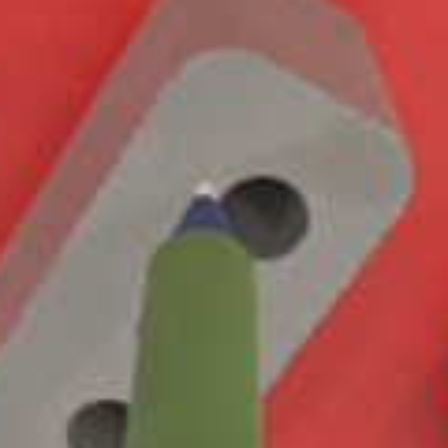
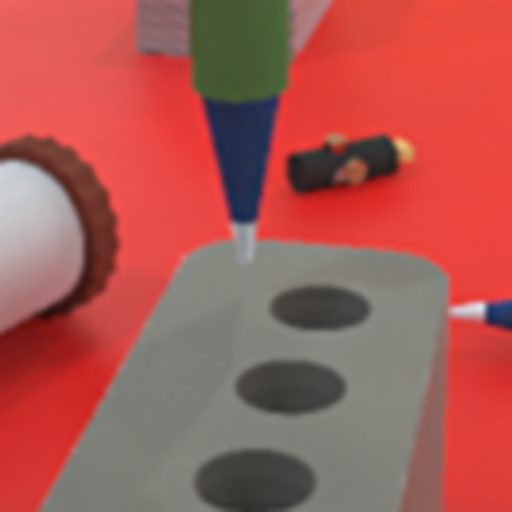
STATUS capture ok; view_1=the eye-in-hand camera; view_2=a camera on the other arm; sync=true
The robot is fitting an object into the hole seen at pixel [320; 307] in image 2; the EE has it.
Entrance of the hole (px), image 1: (261, 219)
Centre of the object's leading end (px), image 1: (205, 186)
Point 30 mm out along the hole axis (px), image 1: (273, 331)
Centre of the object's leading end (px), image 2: (245, 262)
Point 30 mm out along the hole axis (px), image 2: (323, 94)
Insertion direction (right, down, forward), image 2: [-0.01, 0.98, 0.20]
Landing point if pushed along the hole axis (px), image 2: (245, 294)
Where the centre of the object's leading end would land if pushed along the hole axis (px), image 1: (204, 172)
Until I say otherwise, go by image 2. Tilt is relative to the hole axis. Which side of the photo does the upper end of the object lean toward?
The left.
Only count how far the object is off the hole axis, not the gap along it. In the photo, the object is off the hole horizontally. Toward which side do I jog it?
The right side
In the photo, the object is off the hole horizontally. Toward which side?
The left side
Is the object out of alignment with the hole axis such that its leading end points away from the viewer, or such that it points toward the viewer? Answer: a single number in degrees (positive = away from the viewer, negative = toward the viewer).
1
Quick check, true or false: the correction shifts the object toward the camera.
True
